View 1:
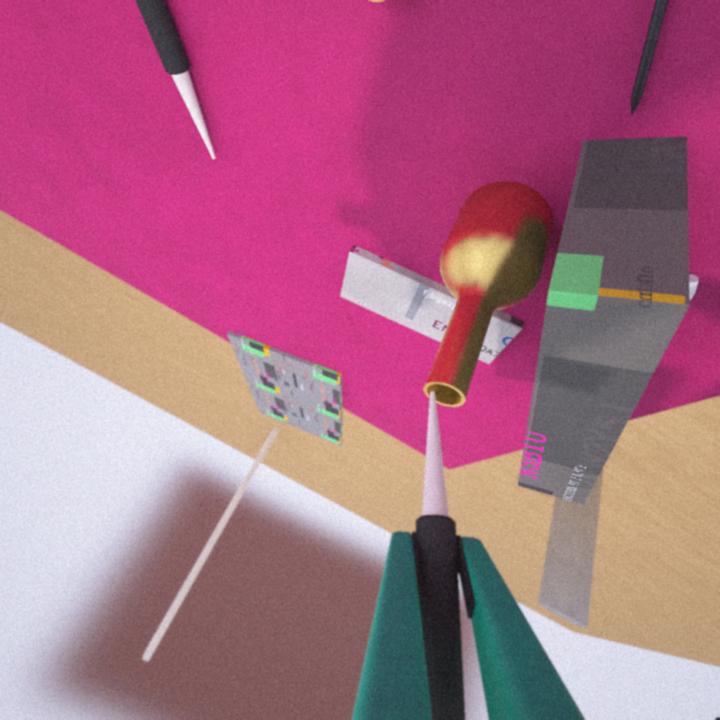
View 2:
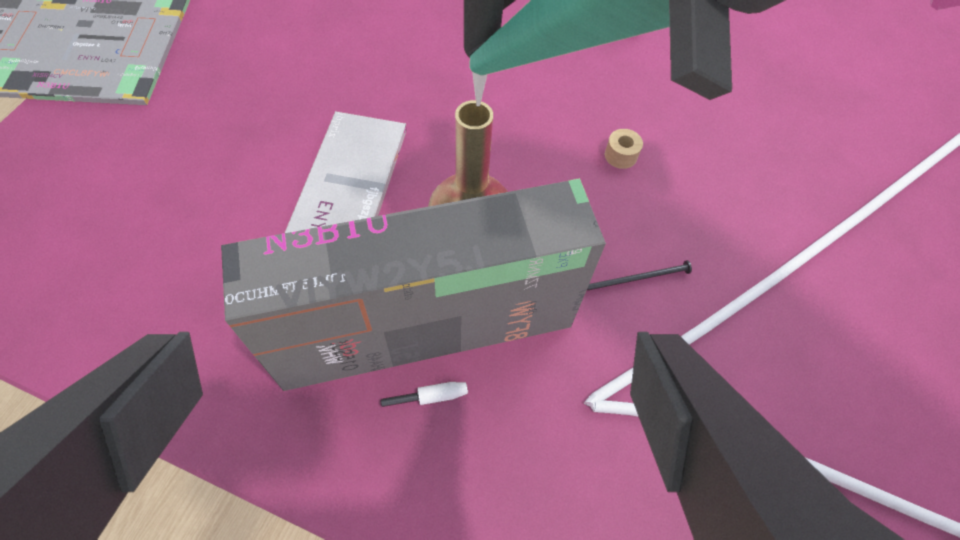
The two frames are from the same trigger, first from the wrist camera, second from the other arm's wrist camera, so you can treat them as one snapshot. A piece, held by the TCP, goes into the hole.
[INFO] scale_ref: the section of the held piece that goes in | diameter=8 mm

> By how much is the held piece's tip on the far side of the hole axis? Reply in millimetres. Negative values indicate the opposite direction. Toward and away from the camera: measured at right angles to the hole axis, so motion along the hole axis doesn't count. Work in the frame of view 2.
4.0

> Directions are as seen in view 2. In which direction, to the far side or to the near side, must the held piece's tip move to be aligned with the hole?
Near side

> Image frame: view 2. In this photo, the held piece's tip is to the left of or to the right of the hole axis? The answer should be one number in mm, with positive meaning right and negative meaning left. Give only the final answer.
1.5

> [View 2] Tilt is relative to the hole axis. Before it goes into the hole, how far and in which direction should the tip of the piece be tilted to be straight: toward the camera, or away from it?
19° toward the camera

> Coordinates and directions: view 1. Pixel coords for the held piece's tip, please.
(432, 392)

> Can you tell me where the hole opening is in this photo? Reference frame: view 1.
(444, 394)

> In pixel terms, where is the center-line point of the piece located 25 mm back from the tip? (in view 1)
(434, 461)

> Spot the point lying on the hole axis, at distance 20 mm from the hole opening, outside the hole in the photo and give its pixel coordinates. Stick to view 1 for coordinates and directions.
(426, 444)

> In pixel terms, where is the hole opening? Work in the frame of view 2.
(474, 114)

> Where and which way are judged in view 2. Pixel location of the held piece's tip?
(478, 104)

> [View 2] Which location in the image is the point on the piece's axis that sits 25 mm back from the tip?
(479, 73)

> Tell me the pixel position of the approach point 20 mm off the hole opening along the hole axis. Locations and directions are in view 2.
(475, 76)

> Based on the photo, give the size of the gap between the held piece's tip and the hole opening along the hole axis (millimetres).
1.7 mm

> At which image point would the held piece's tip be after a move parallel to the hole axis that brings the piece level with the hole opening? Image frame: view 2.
(478, 107)

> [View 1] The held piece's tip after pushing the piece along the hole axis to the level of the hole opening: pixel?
(434, 388)

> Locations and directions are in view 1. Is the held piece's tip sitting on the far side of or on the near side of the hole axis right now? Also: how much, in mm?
Near side, 1.5 mm

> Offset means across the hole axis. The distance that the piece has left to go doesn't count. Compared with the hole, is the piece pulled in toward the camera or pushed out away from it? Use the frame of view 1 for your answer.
Pulled in

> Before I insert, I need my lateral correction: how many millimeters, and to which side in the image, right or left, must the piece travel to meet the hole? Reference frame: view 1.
4.0 mm, right
